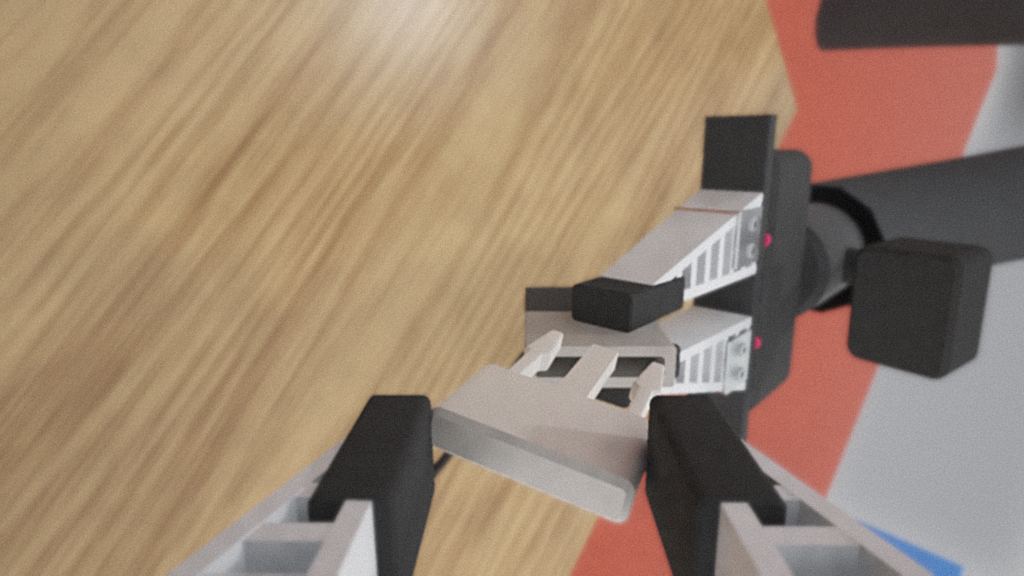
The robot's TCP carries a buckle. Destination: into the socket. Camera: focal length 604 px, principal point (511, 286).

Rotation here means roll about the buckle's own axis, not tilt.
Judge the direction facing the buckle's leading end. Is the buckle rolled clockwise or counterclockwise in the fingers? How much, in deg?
Counterclockwise, 11°

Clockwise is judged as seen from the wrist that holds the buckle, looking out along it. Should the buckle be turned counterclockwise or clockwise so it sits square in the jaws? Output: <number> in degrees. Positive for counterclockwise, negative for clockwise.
11
